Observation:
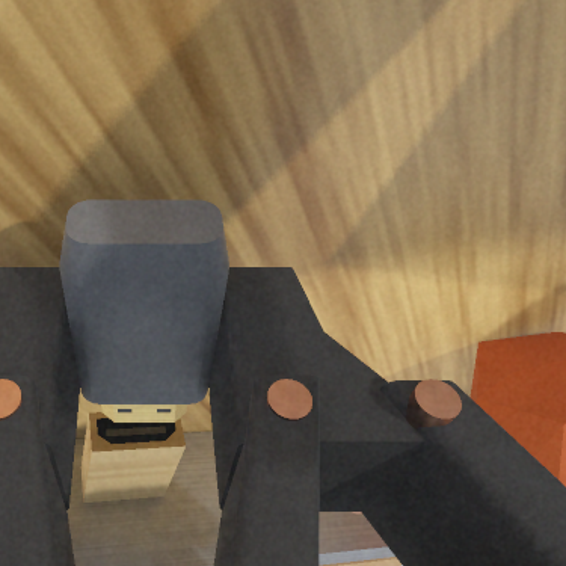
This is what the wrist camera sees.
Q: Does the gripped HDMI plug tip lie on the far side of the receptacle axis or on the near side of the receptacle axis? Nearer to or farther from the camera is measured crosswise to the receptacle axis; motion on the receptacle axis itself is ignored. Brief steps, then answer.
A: Tip at [144, 410], receptacle at [137, 429]
Gap along the axis ≈ 11.6 mm
Pushed straight in, it lands at [135, 442]
Its miss has a component of 13.0 px to the near side
Scale that way ≈ 4.98 px/mm
Offset = 13.0 / 4.98 = 2.6 mm
=> Near side

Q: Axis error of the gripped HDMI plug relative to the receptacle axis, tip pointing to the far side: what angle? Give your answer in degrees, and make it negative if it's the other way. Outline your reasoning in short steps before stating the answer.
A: Tip at [144, 410]
30 mm back along its center line: [144, 298]
If it were straight, that would be at [178, 293]
The difference has a component of 12.5 px to the near side
At about 5.87 px/mm, that's 12.5 / 5.87 = 2.1 mm
Its back end leans asin(2.1 / 30) = 4° that way, so its tip points to the far side
=> 4

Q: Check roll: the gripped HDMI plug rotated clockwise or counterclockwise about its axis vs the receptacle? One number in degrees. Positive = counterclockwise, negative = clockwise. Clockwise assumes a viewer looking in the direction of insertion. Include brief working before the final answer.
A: Across its tip, its midline runs from [102, 410] to [186, 410]
Matched to the receptacle, that would run from [102, 415] to [185, 405]
So it's rolled about 8° clockwise
=> -8

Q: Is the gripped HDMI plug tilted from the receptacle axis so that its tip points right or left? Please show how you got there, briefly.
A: Tip at [144, 410]
30 mm back along its center line: [144, 298]
If it were straight, that would be at [178, 293]
The difference has a component of 30.9 px left
At about 7.9 px/mm, that's 30.9 / 7.9 = 3.9 mm
Its back end leans asin(3.9 / 30) = 7° that way, so its tip points right
=> Right
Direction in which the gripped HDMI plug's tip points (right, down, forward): [0.00, 0.64, 0.77]
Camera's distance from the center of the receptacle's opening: 10.7 cm
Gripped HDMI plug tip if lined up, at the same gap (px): [146, 396]
